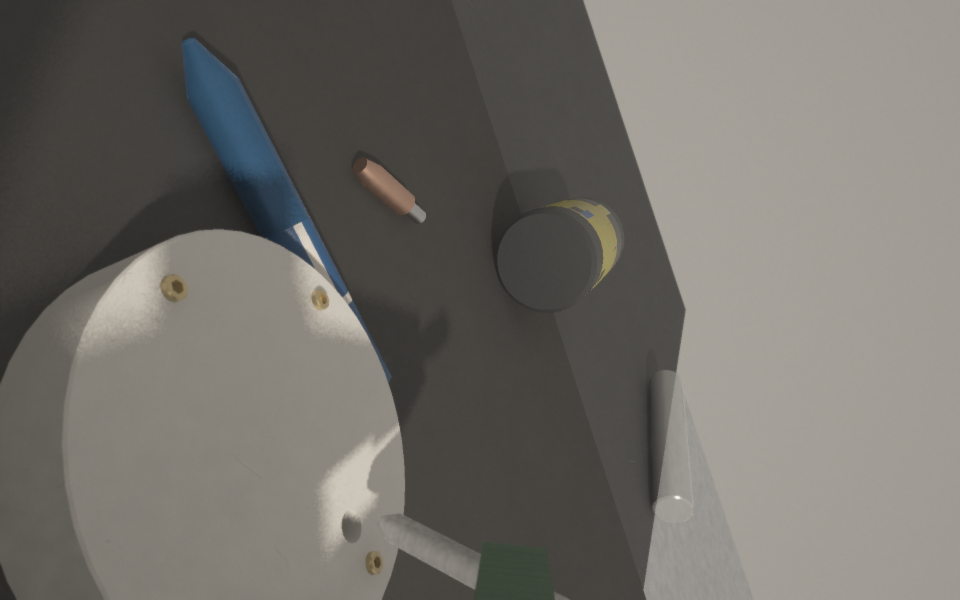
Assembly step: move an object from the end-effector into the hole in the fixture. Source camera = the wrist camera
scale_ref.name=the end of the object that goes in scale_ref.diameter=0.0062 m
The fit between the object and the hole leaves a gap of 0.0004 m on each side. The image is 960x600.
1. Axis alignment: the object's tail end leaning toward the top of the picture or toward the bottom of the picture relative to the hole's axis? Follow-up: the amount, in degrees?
Down, 30 degrees

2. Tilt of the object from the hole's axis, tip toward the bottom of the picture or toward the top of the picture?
Up

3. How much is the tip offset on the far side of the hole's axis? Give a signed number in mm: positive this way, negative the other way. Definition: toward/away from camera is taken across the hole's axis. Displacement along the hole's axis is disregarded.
-0.1

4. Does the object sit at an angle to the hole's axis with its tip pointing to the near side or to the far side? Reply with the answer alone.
Far side

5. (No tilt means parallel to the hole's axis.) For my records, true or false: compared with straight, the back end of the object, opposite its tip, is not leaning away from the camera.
True

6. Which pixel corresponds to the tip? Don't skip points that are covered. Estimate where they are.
(381, 520)

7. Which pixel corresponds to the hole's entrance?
(351, 526)

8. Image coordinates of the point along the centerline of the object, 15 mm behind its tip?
(436, 550)

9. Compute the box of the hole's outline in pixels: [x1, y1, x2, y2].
[341, 509, 361, 543]

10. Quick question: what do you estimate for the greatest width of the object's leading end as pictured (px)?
11 px

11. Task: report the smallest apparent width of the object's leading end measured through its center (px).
6 px

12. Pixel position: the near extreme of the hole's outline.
(341, 528)

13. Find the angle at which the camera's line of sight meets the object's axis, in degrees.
57 degrees

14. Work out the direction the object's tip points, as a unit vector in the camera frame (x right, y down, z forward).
[-0.82, -0.22, 0.53]

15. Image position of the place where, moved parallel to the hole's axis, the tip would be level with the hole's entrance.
(351, 526)

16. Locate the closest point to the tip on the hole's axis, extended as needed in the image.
(381, 521)
